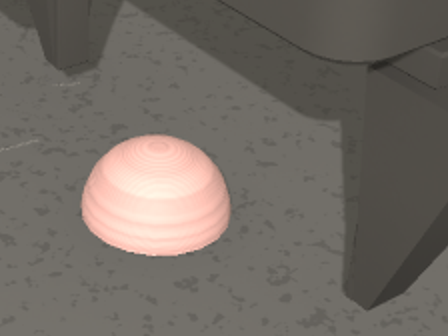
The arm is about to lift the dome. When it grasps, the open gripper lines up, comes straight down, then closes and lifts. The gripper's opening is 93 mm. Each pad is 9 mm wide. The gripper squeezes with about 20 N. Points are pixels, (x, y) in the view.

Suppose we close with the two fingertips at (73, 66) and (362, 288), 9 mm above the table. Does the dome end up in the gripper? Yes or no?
No
